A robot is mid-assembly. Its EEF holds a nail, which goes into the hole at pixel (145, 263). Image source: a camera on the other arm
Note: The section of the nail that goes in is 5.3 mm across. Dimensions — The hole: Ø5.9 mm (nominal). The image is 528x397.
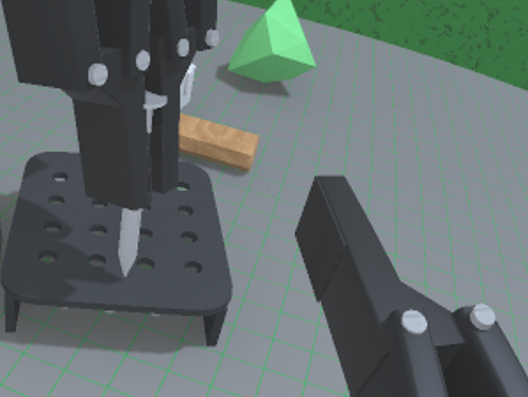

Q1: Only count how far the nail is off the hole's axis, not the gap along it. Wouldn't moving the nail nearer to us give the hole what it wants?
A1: No
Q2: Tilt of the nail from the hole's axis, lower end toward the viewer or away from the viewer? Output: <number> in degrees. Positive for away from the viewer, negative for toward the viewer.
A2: -4
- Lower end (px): (125, 275)
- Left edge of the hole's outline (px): (136, 262)
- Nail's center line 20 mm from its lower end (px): (131, 219)
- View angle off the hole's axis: 49 deg
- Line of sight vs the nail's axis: 52 deg
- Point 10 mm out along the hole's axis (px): (149, 238)
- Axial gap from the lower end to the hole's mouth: 2 mm
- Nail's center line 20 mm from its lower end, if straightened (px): (132, 222)
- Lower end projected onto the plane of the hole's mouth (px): (124, 280)
